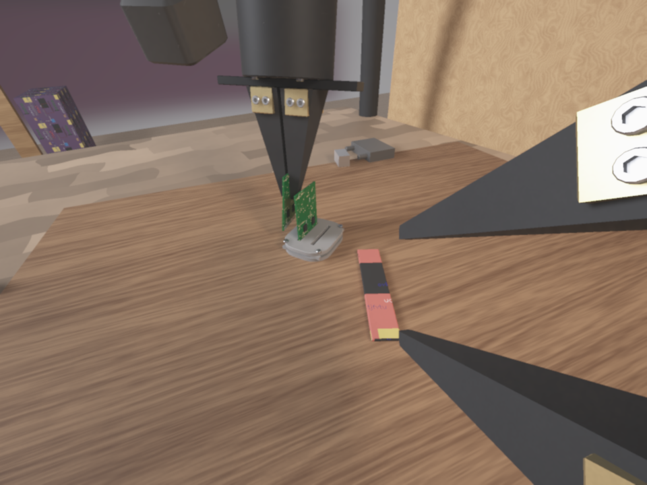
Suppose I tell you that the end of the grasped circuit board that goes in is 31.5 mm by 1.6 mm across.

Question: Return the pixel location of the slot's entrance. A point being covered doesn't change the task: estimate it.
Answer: [321, 234]

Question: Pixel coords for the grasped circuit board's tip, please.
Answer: [289, 223]

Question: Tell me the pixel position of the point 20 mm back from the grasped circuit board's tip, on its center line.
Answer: [289, 203]

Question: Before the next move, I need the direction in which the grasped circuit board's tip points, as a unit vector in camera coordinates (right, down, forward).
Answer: [-0.08, 0.86, 0.50]

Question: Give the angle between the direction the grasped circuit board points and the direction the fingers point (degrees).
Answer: 2.3

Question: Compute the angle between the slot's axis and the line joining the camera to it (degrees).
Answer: 55.2

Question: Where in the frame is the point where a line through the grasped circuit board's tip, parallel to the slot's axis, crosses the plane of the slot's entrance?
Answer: [289, 227]

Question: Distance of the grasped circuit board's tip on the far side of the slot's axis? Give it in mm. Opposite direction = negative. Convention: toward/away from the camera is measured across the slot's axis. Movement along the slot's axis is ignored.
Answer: 16.2

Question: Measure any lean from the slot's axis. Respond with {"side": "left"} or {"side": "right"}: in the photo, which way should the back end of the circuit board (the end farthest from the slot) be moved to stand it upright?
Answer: {"side": "left"}

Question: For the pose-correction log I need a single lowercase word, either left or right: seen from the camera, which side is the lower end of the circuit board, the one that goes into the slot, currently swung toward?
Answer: left

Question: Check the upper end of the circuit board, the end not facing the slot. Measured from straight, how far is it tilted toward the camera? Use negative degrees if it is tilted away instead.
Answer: -5.6°

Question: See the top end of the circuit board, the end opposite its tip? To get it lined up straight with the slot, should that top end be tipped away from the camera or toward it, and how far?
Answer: Toward the camera, 5.6 degrees.

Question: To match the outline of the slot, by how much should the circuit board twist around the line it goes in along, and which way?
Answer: Clockwise, 13.8°.

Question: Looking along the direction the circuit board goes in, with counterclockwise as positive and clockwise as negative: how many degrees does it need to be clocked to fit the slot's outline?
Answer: -13.8°

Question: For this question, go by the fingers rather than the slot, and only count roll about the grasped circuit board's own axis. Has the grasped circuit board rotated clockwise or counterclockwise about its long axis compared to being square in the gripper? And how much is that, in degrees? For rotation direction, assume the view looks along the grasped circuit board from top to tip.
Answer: 4.8° counterclockwise

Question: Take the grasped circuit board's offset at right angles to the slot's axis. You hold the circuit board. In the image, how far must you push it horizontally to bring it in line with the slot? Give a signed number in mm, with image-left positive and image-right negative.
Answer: -28.3 mm

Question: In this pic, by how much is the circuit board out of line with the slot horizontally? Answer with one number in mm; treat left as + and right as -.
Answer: +28.3 mm
